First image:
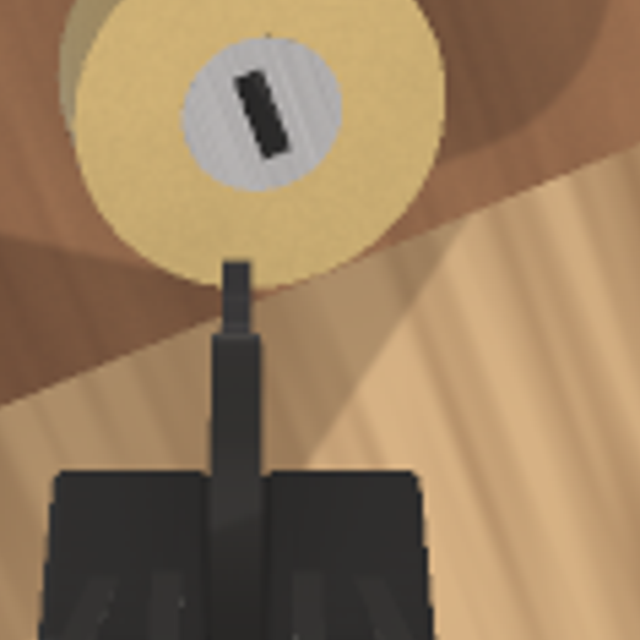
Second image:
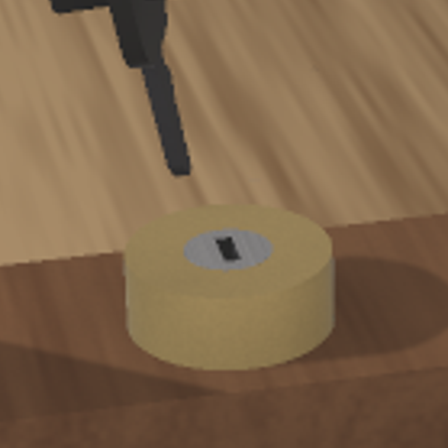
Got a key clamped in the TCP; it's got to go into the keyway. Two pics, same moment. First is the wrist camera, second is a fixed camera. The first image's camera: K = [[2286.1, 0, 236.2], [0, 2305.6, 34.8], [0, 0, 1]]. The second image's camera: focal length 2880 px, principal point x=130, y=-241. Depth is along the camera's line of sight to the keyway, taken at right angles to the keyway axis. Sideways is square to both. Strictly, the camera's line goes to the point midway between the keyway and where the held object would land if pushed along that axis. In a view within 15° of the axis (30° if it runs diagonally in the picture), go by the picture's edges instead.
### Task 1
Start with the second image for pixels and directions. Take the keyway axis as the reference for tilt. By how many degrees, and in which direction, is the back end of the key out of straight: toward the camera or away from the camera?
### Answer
3°, toward the camera

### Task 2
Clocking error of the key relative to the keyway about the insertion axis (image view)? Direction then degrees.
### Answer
CW 19 deg

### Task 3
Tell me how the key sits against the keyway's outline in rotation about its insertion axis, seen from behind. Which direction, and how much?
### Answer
Clockwise, 19 degrees

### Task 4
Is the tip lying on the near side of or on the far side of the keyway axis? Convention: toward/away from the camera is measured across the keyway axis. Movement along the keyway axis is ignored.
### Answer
Near side

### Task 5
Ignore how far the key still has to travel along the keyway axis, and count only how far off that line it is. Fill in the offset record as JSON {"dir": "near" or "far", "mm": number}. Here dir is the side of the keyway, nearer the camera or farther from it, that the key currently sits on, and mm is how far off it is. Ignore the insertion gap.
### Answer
{"dir": "near", "mm": 5.8}

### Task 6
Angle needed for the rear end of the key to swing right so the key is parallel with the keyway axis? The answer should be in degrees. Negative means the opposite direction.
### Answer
11
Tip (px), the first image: x=236, y=273
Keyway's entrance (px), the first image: x=262, y=114
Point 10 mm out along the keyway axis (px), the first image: x=287, y=160
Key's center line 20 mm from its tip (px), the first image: x=236, y=422
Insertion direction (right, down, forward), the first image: [-0.18, -0.32, 0.93]
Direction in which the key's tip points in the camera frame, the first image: [0.00, -0.41, 0.91]
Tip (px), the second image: x=183, y=172
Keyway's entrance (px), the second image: x=228, y=249
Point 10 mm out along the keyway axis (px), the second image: x=225, y=187
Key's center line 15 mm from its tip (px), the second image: x=159, y=81
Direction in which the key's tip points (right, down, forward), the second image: [0.24, 0.91, 0.33]
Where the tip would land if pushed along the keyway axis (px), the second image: x=187, y=269
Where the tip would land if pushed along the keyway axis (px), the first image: x=202, y=195
